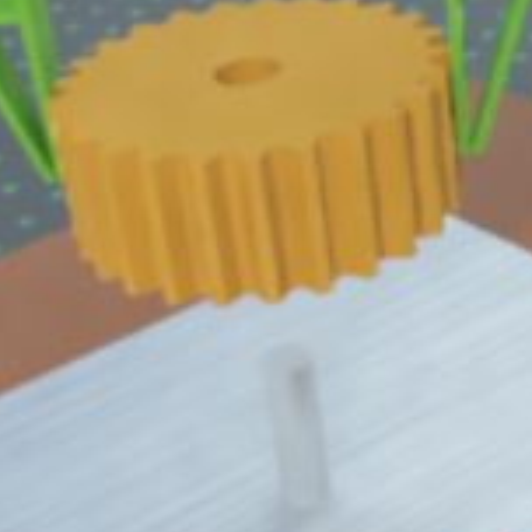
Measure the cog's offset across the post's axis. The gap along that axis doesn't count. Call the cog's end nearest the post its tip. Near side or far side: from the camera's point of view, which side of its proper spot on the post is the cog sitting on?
Far side
